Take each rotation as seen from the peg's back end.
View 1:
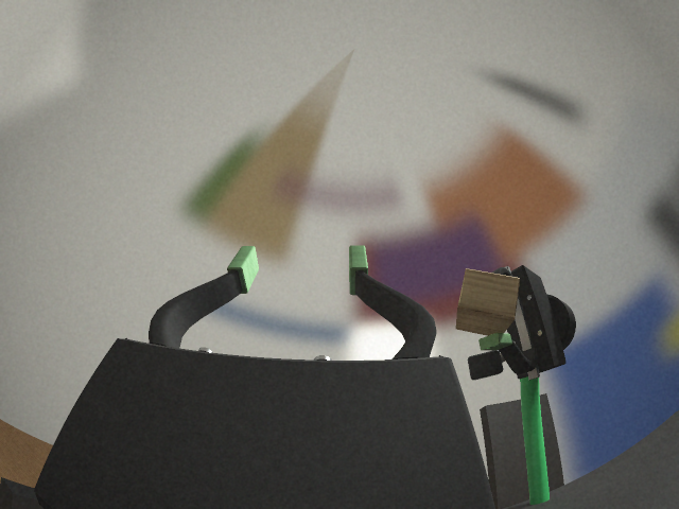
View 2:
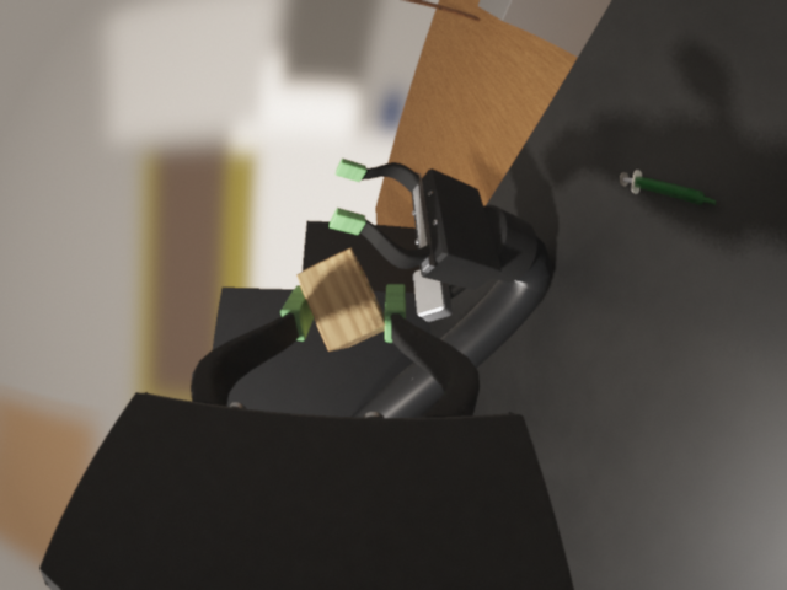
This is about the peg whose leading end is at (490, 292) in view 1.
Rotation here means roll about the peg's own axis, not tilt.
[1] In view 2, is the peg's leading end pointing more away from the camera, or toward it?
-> away

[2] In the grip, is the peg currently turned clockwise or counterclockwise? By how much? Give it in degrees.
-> 25° counterclockwise
